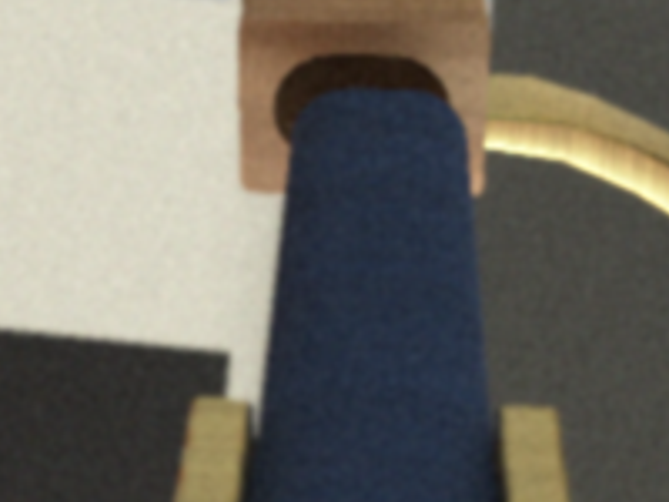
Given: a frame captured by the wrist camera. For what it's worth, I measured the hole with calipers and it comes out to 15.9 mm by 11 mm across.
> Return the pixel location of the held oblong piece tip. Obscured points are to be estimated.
(379, 140)

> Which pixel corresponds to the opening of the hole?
(361, 110)

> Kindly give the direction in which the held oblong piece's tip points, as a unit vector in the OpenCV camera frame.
[0.06, -0.44, 0.90]

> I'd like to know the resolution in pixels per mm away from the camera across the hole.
10.1

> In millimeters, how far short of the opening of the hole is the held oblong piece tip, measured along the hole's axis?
2.6 mm

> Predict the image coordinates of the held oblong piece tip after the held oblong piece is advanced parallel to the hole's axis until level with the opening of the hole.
(379, 127)

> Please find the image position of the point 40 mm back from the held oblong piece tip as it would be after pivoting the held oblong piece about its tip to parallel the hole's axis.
(374, 406)

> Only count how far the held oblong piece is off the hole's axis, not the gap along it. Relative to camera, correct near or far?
Near

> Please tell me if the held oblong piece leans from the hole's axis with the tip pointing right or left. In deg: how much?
0.0°

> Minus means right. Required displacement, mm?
1.6 mm

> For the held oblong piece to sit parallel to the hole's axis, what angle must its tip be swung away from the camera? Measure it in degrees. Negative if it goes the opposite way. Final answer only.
0.0

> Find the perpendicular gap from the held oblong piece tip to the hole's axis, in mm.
2.3 mm
